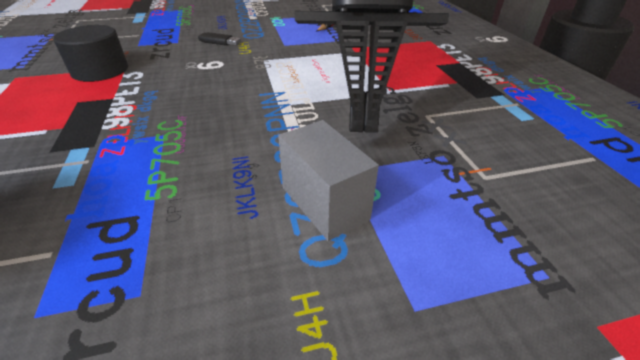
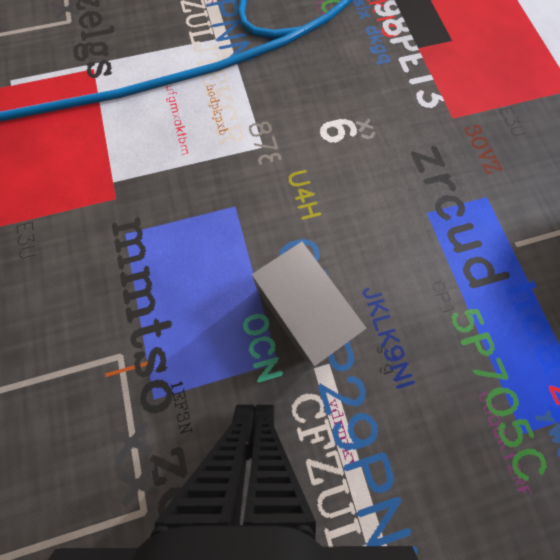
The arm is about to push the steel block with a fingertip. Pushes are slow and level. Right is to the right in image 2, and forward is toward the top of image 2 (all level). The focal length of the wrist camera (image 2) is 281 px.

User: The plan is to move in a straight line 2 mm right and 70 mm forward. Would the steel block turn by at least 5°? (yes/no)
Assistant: yes
